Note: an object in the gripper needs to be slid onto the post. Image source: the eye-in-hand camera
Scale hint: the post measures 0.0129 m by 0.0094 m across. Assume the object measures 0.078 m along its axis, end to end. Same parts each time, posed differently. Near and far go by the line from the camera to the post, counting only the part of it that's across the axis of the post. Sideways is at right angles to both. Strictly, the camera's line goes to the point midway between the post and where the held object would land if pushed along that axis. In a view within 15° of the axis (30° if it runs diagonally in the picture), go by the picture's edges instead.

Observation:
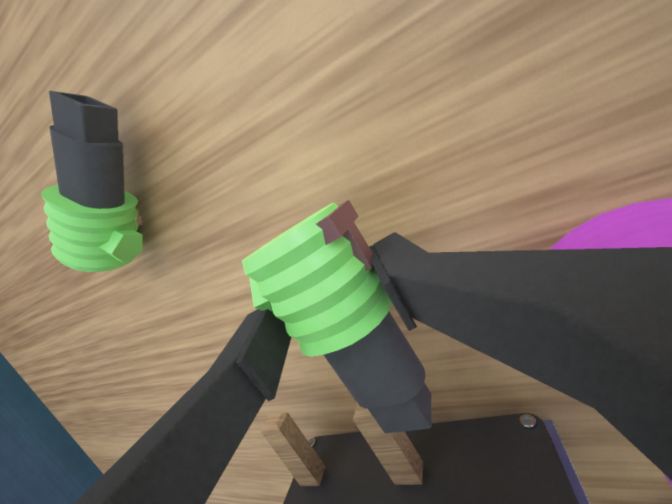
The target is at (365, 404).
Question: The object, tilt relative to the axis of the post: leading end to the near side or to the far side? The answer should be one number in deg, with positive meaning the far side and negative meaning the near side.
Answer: 0.2

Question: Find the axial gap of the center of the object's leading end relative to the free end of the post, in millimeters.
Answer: 1 mm

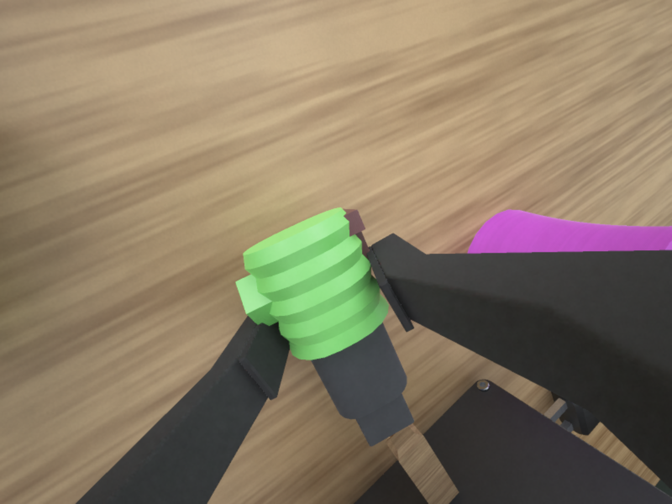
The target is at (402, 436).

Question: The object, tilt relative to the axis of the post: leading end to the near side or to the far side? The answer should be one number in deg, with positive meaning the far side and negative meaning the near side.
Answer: -3.9

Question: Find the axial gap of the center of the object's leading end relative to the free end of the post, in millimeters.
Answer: 12 mm

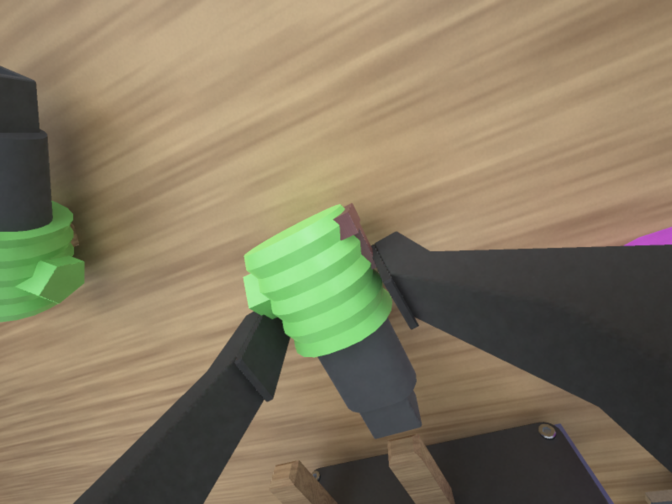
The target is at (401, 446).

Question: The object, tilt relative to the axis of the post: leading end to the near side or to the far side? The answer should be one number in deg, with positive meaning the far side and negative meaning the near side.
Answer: -5.7

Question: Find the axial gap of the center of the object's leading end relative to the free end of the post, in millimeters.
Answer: 13 mm

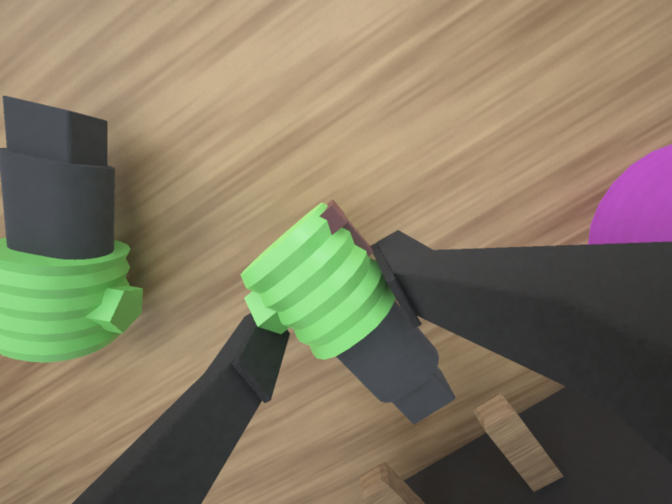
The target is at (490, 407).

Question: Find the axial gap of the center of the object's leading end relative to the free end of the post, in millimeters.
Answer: 19 mm

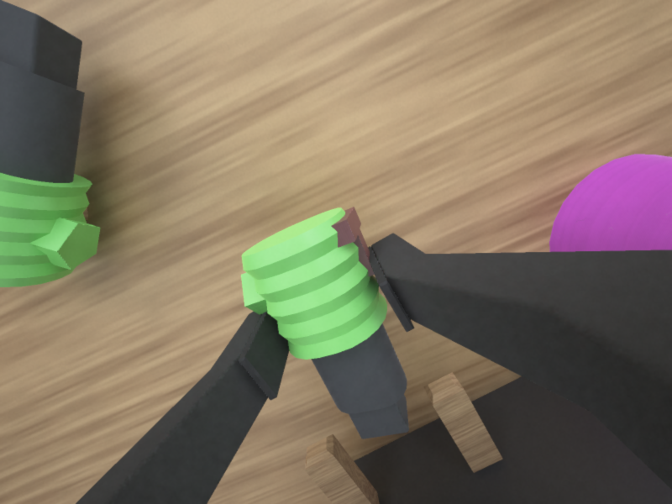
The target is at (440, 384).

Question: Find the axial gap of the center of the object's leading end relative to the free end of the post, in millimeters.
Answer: 1 mm

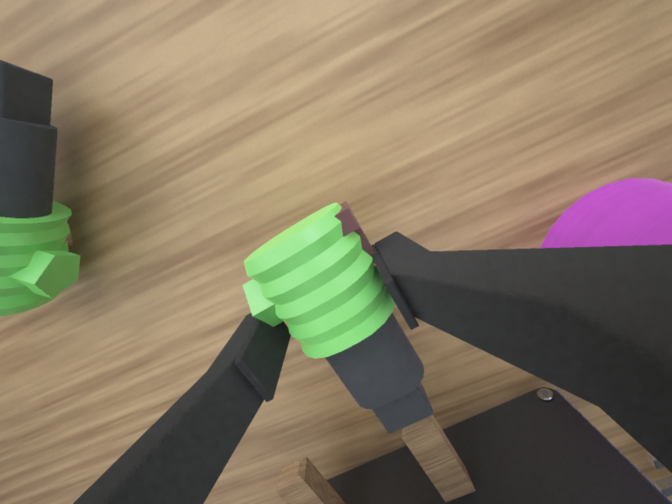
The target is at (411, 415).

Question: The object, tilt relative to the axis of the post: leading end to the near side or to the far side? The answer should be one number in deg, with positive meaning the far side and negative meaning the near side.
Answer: 0.0

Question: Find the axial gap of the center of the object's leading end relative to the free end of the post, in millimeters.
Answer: 5 mm

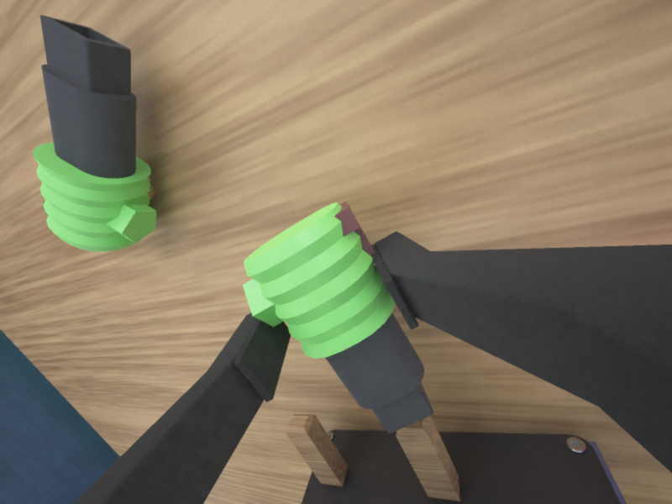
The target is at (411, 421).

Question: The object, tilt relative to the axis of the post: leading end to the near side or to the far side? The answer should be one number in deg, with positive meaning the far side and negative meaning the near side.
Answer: -3.1

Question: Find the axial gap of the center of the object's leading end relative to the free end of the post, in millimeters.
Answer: 9 mm

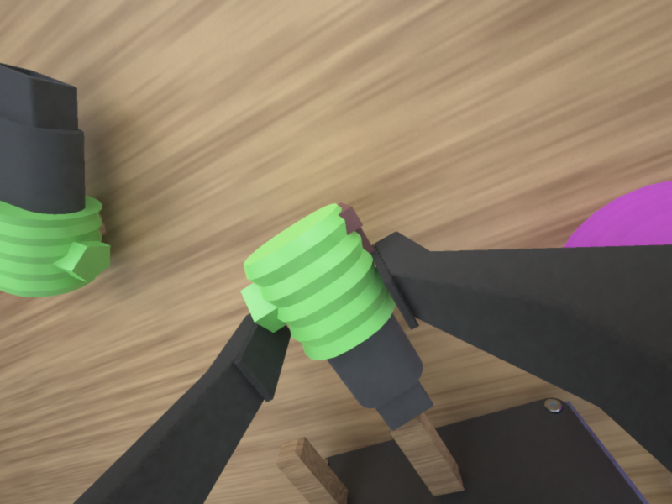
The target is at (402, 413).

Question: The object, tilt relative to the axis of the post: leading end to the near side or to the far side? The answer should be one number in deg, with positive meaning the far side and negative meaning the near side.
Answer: 1.9

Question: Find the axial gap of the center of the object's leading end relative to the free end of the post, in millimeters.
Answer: 4 mm
